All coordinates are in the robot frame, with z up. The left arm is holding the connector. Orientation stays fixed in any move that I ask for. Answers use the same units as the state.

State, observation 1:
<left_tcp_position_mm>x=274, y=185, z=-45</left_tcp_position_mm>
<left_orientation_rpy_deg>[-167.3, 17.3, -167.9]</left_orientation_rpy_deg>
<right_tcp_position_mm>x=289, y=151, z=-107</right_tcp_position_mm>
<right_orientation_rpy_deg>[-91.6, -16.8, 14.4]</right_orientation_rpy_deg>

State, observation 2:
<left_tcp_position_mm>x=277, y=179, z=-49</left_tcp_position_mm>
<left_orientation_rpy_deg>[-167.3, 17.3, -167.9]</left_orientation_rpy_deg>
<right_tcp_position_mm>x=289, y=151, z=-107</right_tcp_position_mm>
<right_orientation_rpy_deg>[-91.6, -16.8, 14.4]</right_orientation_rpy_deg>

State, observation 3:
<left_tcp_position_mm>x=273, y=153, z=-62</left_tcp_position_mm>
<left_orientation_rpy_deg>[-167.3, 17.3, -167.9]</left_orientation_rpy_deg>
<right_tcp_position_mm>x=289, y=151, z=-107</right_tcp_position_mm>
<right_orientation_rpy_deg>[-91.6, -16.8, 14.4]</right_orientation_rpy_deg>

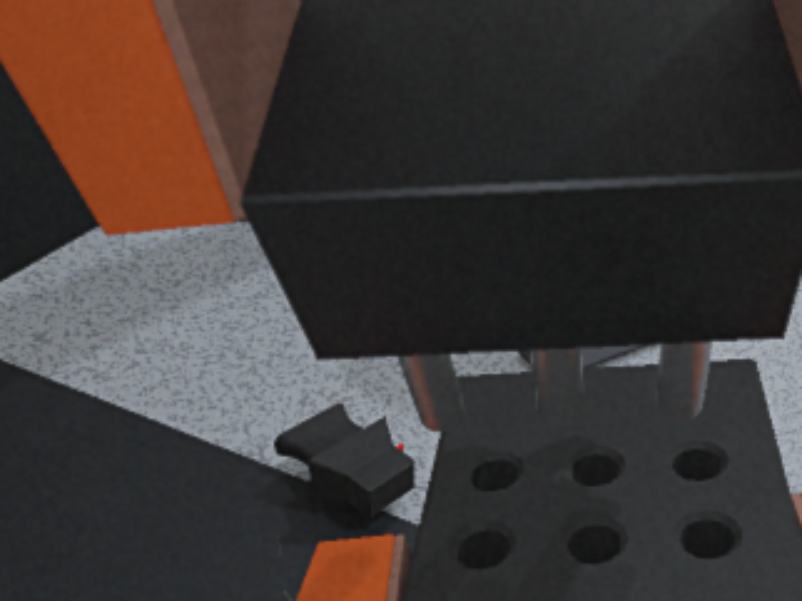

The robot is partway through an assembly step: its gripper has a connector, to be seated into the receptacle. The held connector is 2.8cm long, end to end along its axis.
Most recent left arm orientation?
[-167.3, 17.3, -167.9]
